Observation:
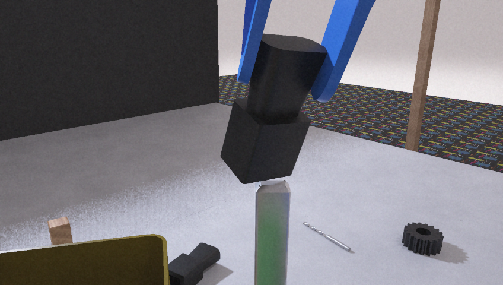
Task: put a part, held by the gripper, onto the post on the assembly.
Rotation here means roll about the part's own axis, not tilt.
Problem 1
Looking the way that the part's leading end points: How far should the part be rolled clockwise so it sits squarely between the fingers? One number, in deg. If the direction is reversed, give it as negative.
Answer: +32
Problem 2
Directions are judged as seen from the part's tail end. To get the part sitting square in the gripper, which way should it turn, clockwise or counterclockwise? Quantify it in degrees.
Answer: Clockwise, 32 degrees
